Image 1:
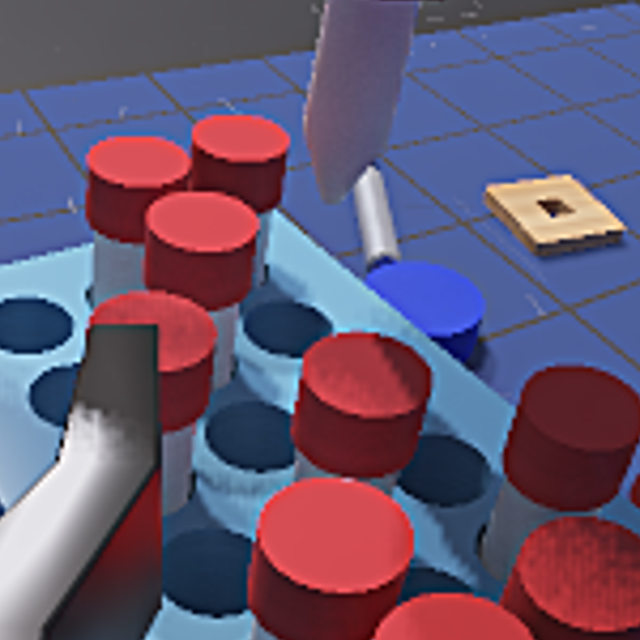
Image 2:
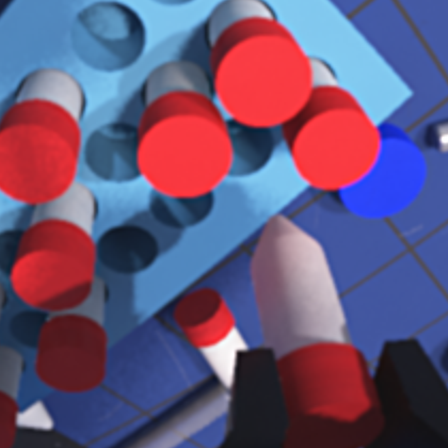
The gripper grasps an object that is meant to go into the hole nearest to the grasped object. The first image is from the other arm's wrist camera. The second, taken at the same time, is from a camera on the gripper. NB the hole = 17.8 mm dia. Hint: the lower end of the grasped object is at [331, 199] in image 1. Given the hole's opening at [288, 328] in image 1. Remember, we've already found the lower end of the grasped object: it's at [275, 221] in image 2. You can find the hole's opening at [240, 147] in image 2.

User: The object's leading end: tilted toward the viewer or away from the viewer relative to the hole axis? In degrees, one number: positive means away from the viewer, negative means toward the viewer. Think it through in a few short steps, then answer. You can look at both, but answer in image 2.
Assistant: Leading end at [275, 221]
50 mm back along its center line: [322, 408]
If it were straight, that would be at [325, 398]
The difference has a component of 9.8 px away from the viewer
At about 3.41 px/mm, that's 9.8 / 3.41 = 2.9 mm
Its back end leans asin(2.9 / 50) = 3° that way, so its leading end points toward the viewer
Answer: -3

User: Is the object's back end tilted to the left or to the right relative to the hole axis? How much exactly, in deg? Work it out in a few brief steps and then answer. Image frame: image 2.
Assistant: Leading end at [275, 221]
50 mm back along its center line: [322, 408]
If it were straight, that would be at [325, 398]
The difference has a component of 4.9 px to the left
At about 6.06 px/mm, that's 4.9 / 6.06 = 0.8 mm
Its back end leans asin(0.8 / 50) = 1° that way, so its leading end points to the right
Answer: left, 1 deg

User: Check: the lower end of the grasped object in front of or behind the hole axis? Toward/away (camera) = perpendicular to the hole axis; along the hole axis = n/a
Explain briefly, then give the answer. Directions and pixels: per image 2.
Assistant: Image 2: leading end at [275, 221], hole at [240, 147]
Image 1: leading end at [331, 199], hole at [288, 328]
Let g be the gap along the axis, d the offset away from image 2's camera, and s the offset to the right in image 2
s ≈ 3.2 mm
In image 2 it looks 17.9 mm out along the axis: 0.5 g + 0.86 d - 0.02 s = 17.9
In image 1 it looks 24.2 mm out along the axis: 0.79 g + 0.12 d + 0.6 s = 24.2
Solving: g = 27.5 mm, d = 4.9 mm
Answer: behind
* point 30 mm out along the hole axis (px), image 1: [308, 195]
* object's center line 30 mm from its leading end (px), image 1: [363, 49]
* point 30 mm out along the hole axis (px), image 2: [258, 215]
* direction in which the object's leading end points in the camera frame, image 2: [-0.01, -0.56, 0.83]
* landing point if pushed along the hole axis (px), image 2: [257, 159]
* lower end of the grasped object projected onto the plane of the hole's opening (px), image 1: [312, 318]
